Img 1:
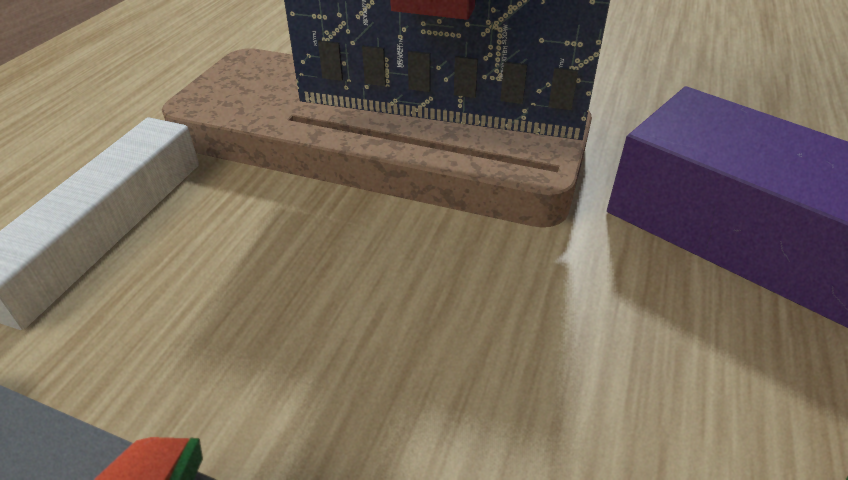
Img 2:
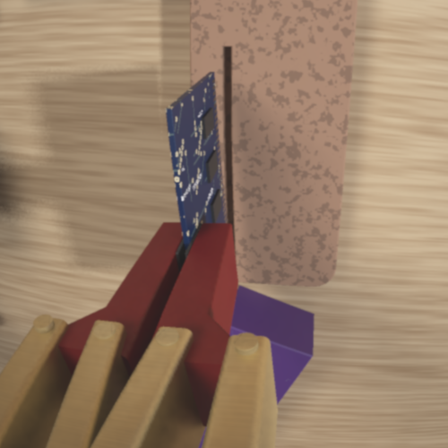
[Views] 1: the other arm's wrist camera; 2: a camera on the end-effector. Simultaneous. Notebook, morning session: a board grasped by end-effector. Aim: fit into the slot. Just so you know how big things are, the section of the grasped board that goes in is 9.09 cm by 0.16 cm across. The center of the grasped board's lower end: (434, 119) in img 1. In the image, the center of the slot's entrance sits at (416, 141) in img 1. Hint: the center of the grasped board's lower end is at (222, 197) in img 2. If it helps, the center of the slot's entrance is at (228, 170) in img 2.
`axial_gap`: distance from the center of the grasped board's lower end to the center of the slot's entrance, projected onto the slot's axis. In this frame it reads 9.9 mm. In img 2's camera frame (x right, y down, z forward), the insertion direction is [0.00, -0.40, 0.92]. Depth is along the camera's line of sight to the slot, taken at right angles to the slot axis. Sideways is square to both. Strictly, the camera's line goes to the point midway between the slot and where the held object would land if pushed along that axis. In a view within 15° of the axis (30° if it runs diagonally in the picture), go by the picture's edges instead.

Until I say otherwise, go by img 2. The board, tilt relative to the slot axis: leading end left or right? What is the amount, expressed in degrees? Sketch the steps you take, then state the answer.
Leading end at (222, 197)
10 mm back along its center line: (217, 209)
If it were straight, that would be at (216, 210)
The difference has a component of 0.4 px right
At about 2.92 px/mm, that's 0.4 / 2.92 = 0.1 mm
Its rear end leans asin(0.1 / 10) = 1° that way, so its leading end points left
Answer: Left, 1°
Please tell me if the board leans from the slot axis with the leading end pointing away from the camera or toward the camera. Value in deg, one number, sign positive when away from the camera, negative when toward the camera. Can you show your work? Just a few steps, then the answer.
Leading end at (222, 197)
10 mm back along its center line: (217, 209)
If it were straight, that would be at (216, 210)
The difference has a component of 0.5 px toward the camera
At about 2.5 px/mm, that's 0.5 / 2.5 = 0.2 mm
Its rear end leans asin(0.2 / 10) = 1° that way, so its leading end points away from the camera
Answer: 1
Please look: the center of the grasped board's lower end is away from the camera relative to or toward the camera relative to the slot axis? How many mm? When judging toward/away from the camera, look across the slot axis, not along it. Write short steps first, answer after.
Img 2: leading end at (222, 197), slot at (228, 170)
Img 1: leading end at (434, 119), slot at (416, 141)
Let g be the gap along the axis, d the offset away from img 2's camera, and s the offset to the right in img 2
s ≈ 2.2 mm
In img 2 it looks 9.4 mm out along the axis: 0.44 g + 0.9 d - 0.01 s = 9.4
In img 1 it looks 6.9 mm out along the axis: 0.83 g - 0.38 d + 0.4 s = 6.9
Solving: g = 9.8 mm, d = 5.7 mm
Answer: Away, 5.7 mm
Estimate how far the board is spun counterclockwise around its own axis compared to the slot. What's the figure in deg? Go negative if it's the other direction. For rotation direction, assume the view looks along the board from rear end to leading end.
3
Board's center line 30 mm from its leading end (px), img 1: (435, 24)
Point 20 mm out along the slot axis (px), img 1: (416, 86)
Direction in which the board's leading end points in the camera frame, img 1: [0.00, 0.75, 0.66]
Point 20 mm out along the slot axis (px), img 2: (216, 194)
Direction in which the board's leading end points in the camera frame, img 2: [-0.02, -0.39, 0.92]
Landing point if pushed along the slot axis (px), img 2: (227, 185)
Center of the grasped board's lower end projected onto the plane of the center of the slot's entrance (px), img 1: (434, 145)
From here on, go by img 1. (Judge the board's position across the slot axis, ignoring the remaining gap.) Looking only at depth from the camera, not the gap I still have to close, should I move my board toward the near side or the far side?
Toward the far side.
